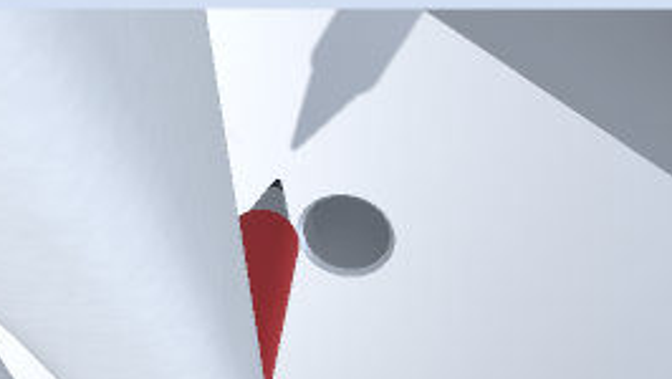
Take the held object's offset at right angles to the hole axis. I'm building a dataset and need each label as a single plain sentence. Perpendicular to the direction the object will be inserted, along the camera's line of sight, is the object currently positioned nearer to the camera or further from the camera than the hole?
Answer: It is positioned nearer to the camera.

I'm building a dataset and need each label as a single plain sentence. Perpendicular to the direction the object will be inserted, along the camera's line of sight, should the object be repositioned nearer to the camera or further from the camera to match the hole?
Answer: It should be repositioned further from the camera.

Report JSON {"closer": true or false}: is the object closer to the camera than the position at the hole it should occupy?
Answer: {"closer": true}

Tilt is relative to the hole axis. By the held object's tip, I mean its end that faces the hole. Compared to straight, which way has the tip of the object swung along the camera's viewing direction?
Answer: Away from the camera

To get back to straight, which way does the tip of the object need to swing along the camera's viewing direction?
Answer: Toward the camera

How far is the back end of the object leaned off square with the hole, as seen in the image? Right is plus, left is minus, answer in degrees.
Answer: 1.6°

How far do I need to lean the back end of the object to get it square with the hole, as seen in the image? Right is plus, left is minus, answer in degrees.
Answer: -1.6°

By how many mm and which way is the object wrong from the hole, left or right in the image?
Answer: 9.1 mm left
